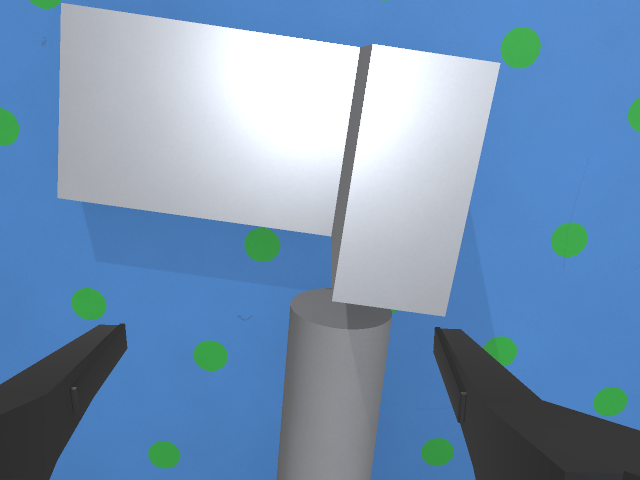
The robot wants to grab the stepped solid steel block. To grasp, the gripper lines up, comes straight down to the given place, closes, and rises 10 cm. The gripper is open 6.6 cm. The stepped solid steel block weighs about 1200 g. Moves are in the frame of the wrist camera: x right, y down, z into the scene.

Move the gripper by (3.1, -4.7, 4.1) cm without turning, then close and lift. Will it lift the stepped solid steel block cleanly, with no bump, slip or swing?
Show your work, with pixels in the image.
Open fingertips: (282, 147) and (517, 149)
Their height above the table: 1.8 cm
Way in: clear.
The fingers overlap it by 4.8 cm from their tips.
Width at the pads: 2.5 cm
Once gripped, the pads press on it about 5° from head-on.
Weight: about 1200 g
Center of mass: (308, 144), 2.3 cm horizontally from the middle of where it's gripped
The pads can hold that.
Answer: Yes

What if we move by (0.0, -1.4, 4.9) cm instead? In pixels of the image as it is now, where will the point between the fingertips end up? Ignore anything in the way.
(290, 263)

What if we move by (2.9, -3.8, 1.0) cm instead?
(407, 167)

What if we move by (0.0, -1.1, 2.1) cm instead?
(285, 279)

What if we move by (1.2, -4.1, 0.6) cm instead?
(333, 149)

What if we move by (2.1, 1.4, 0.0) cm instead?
(377, 401)

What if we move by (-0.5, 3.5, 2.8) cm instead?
(266, 456)
